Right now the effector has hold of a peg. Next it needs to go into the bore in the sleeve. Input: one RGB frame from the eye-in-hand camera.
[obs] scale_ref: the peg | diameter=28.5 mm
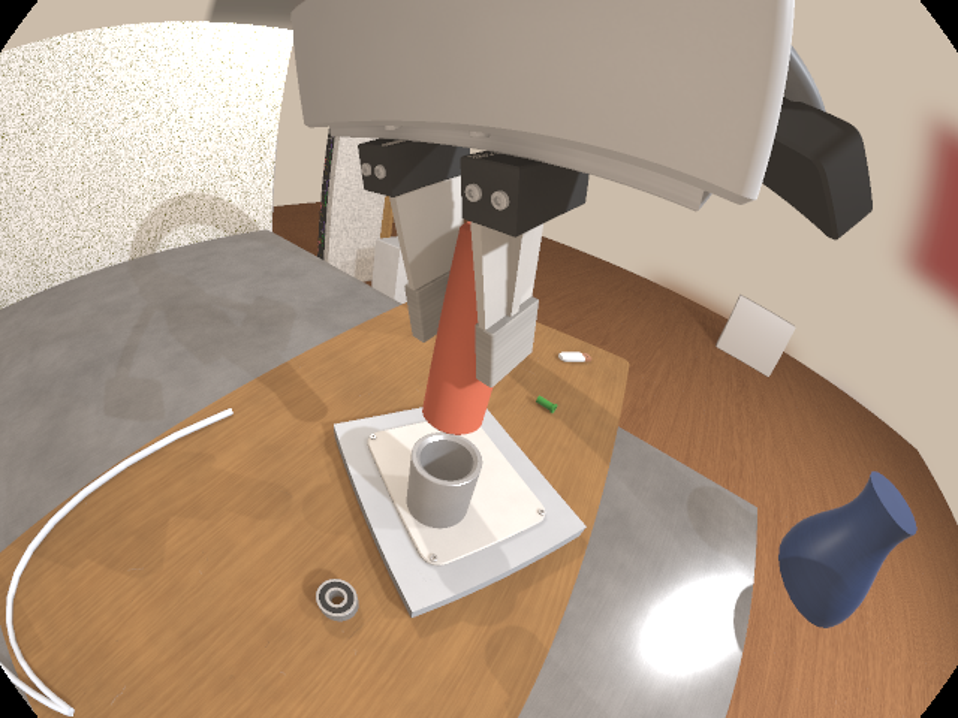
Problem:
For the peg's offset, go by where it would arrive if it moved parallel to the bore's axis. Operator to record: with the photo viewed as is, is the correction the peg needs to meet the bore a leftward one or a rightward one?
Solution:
Rightward
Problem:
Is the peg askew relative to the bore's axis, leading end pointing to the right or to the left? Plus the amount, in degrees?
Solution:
Left, 1 degree
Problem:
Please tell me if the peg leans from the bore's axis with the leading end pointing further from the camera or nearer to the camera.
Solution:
Nearer
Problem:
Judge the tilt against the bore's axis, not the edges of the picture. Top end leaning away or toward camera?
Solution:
away
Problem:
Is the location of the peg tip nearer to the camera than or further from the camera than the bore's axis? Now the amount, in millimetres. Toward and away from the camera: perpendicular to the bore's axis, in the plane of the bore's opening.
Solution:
Nearer, 3.3 mm
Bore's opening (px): (447, 456)
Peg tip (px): (451, 417)
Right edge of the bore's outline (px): (474, 462)
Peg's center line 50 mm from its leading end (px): (476, 319)
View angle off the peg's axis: 53 degrees
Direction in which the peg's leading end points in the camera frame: [-0.23, 0.87, 0.44]
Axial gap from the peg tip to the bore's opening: 31.0 mm
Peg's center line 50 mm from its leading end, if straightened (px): (472, 322)
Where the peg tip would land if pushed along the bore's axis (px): (442, 460)
